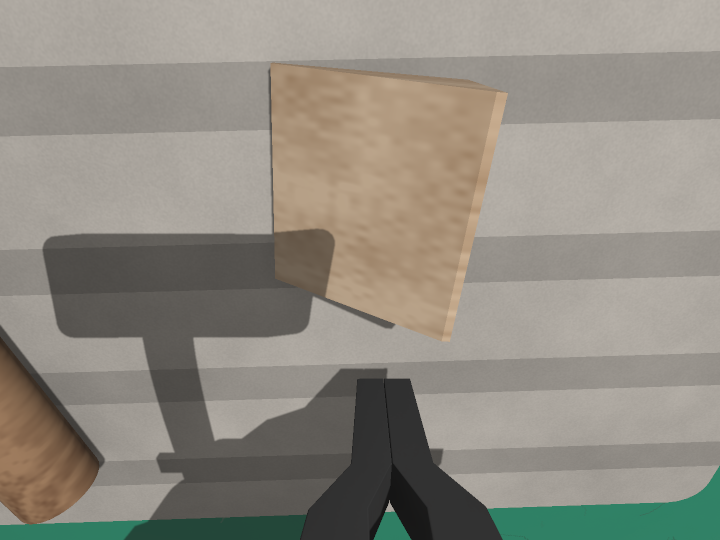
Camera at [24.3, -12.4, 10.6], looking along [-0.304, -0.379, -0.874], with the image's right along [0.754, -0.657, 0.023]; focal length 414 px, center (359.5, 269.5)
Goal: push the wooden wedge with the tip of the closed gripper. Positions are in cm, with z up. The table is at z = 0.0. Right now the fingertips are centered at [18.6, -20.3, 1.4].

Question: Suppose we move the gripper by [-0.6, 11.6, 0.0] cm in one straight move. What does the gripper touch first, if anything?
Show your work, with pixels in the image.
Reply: Path of the gripper's tip: [382, 398] to [7, 114]
Height above the table: 1.4 cm to 1.4 cm
Nothing is in the way.
Answer: Nothing
